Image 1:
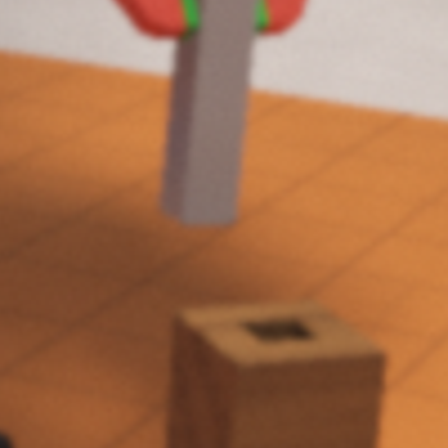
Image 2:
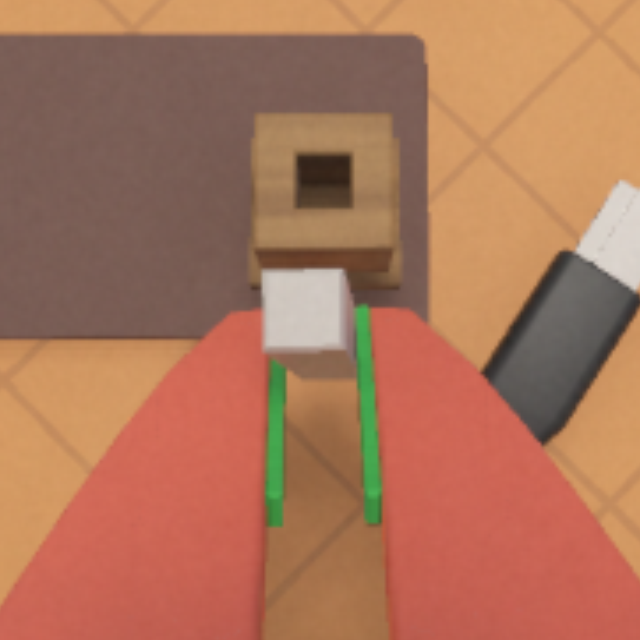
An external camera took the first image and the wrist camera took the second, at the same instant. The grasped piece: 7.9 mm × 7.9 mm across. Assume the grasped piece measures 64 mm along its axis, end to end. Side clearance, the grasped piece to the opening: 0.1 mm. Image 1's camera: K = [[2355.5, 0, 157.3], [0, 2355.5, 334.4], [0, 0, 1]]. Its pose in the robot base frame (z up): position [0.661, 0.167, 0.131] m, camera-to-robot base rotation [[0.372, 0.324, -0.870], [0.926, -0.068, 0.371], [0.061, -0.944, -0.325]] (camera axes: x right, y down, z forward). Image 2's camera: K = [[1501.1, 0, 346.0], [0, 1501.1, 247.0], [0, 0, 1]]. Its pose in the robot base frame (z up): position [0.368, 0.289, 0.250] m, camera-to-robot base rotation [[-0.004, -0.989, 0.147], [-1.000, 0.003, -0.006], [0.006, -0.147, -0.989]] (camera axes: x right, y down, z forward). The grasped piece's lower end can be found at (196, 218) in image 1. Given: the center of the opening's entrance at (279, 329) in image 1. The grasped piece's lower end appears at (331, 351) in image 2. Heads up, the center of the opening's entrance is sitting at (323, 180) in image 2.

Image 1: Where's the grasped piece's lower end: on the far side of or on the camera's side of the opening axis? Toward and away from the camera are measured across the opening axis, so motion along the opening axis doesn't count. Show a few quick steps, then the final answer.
Bottom at (196, 218), opening at (279, 329)
Gap along the axis ≈ 7.0 mm
Pushed straight in, it lands at (193, 269)
Its miss has a component of 53.6 px away from the camera
Scale that way ≈ 2.38 px/mm
Offset = 53.6 / 2.38 = 22.5 mm
So: Far side

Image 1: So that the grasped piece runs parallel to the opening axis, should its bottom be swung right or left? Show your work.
Bottom at (196, 218)
20 mm back along its center line: (211, 71)
If it were straight, that would be at (206, 71)
The difference has a component of 4.2 px right
At about 7.64 px/mm, that's 4.2 / 7.64 = 0.5 mm
Its rear end leans asin(0.5 / 20) = 1° that way, so its bottom points left
So: Right

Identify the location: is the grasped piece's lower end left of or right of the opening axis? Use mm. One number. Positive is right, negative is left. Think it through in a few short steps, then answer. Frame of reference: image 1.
Bottom at (196, 218), opening at (279, 329)
Gap along the axis ≈ 7.0 mm
Pushed straight in, it lands at (193, 269)
Its miss has a component of 90.3 px left
Scale that way ≈ 7.71 px/mm
Offset = 90.3 / 7.71 = 11.7 mm
So: -11.7

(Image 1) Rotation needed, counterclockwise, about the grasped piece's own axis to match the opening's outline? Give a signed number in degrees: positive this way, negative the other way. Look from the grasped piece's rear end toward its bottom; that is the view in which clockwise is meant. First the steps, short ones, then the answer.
Across its bottom, its midline runs from (173, 219) to (220, 218)
Matched to the opening, that would run from (172, 219) to (220, 218)
So it's rolled about 1° counterclockwise
So: -1

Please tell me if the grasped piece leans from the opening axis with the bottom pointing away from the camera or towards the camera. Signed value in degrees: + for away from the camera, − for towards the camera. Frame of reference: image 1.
-2

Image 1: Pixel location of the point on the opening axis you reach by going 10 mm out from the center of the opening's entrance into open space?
(285, 253)

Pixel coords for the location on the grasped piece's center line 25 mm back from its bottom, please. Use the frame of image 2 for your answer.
(322, 338)

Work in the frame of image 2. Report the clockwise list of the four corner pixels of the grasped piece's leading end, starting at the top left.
(305, 327), (355, 326), (357, 376), (306, 377)

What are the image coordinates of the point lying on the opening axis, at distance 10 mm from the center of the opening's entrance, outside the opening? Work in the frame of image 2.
(323, 166)

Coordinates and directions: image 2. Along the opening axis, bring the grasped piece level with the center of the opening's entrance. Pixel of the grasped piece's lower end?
(331, 355)

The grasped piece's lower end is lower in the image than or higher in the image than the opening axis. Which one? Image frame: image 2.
Lower

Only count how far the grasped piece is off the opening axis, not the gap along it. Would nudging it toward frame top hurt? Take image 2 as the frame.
No

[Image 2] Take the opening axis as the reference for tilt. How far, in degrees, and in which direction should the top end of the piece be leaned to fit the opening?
2° to the right

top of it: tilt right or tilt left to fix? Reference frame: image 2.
right
